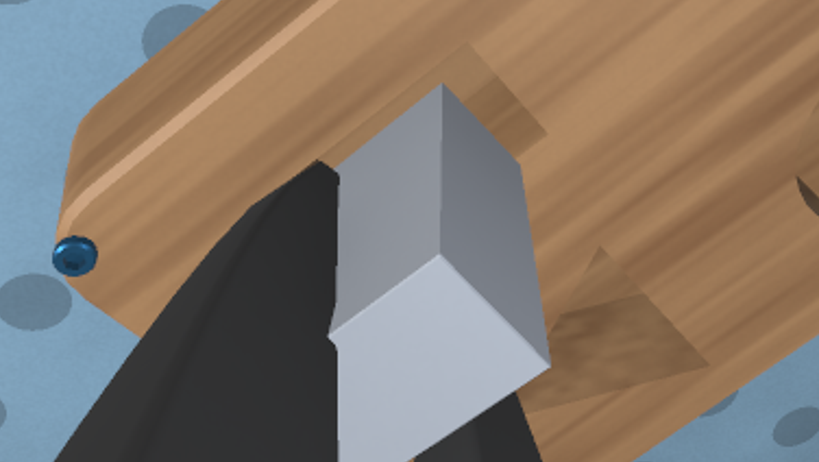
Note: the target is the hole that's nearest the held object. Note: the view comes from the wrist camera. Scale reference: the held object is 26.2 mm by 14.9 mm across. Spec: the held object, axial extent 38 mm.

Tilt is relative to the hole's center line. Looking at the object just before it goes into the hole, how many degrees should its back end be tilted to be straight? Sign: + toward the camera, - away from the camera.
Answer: -12°

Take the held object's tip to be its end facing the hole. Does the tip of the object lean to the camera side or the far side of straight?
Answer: It leans to the far side, by 12°.

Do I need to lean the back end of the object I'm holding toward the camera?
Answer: No.

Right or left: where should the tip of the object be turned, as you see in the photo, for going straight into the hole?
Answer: left

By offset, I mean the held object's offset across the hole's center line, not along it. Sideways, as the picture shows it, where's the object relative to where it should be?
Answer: Too far left

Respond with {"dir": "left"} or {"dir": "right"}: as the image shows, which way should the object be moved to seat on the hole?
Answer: {"dir": "right"}

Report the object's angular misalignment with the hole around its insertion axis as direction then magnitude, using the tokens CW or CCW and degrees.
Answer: CCW 4

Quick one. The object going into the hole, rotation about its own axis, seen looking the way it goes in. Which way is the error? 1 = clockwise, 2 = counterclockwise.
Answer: 2
